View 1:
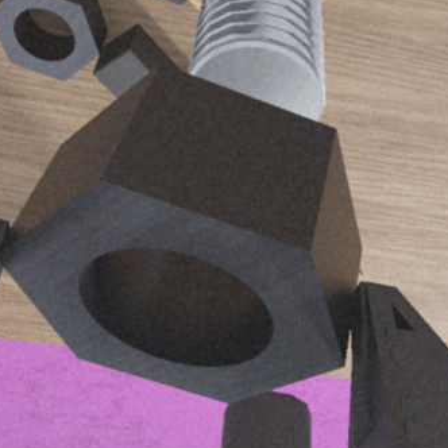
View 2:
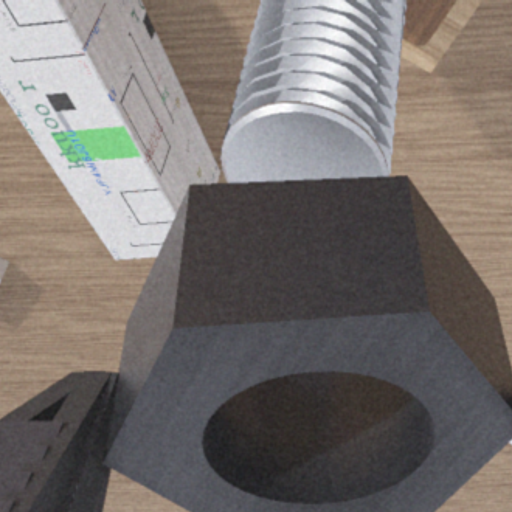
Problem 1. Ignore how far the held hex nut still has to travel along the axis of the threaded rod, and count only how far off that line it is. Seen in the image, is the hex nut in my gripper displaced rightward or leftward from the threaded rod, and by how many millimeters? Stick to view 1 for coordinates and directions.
Leftward, 4 mm
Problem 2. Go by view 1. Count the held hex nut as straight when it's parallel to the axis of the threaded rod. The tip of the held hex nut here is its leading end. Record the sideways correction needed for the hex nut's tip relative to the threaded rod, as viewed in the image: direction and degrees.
Left, 9°
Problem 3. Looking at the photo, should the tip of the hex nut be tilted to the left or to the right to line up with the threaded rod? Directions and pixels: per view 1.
To the left.
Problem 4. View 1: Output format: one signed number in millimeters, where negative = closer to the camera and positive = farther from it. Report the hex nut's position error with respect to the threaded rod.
-1
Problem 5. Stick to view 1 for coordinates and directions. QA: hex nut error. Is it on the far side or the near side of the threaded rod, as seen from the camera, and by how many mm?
Near side, 1 mm
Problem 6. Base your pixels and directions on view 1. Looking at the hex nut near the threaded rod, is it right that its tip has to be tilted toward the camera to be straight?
No
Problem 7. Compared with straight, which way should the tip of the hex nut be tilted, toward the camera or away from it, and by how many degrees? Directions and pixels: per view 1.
Away from the camera, 3°
